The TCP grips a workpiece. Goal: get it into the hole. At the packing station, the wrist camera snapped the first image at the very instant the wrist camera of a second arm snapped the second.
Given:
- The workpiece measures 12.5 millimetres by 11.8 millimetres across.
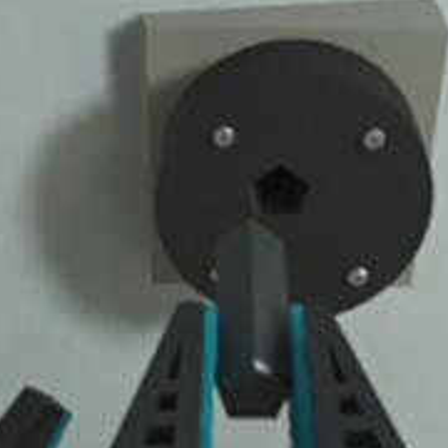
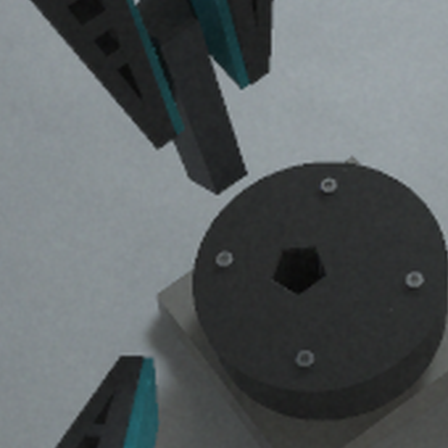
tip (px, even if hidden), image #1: (249, 247)
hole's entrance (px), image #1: (278, 194)
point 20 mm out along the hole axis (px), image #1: (282, 239)
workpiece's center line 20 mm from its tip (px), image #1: (251, 306)
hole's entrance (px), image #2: (298, 269)
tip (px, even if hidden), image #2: (219, 170)
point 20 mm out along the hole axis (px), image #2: (286, 226)
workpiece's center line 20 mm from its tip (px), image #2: (196, 109)
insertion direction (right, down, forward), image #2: [0.17, 0.33, 0.93]
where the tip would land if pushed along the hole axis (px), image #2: (252, 262)
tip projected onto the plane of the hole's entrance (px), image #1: (246, 156)

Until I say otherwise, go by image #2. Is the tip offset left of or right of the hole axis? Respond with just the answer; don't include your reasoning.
left

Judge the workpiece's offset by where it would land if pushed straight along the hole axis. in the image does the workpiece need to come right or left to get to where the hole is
right

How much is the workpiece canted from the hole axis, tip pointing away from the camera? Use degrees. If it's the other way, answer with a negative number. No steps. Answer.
0

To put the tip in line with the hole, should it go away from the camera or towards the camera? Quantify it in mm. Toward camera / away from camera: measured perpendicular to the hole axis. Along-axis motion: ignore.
6 mm towards

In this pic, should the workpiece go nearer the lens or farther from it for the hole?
Nearer
